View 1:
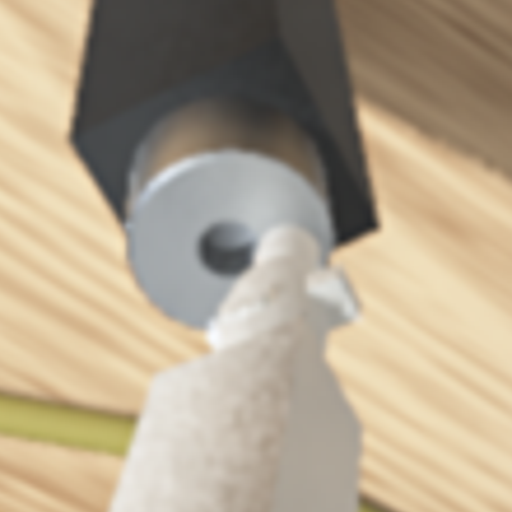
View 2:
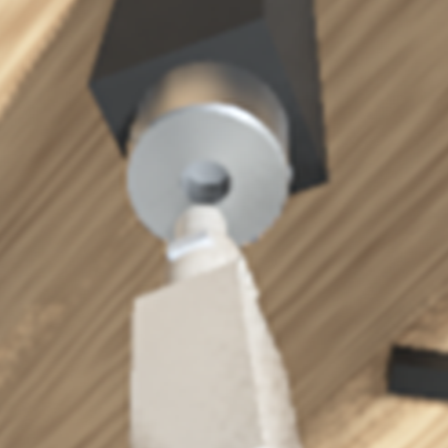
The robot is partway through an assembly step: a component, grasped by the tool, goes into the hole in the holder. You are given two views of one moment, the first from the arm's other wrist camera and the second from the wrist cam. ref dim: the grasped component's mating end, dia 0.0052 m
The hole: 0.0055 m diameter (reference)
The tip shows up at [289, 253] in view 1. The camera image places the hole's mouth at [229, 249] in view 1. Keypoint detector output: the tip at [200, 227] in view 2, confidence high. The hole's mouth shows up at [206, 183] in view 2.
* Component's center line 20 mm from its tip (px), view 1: [267, 362]
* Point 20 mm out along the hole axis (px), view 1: [233, 374]
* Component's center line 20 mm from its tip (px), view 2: [208, 305]
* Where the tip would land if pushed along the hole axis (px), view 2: [201, 225]
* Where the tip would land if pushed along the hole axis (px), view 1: [289, 250]
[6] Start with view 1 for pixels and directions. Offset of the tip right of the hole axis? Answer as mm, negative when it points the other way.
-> 5.1
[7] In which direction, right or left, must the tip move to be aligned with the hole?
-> Left
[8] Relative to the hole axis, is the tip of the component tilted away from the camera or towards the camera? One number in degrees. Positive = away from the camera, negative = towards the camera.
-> 5
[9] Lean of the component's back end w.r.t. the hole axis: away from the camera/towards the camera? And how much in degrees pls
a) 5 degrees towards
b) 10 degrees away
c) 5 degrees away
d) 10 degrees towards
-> a
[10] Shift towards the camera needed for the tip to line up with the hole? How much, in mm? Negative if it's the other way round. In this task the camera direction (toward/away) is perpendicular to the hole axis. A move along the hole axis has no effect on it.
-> 0.5
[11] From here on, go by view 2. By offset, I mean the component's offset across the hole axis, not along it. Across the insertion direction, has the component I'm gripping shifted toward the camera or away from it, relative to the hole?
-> It has shifted away from the camera.
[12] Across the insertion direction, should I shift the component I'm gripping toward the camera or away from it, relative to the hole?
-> I should shift it toward the camera.
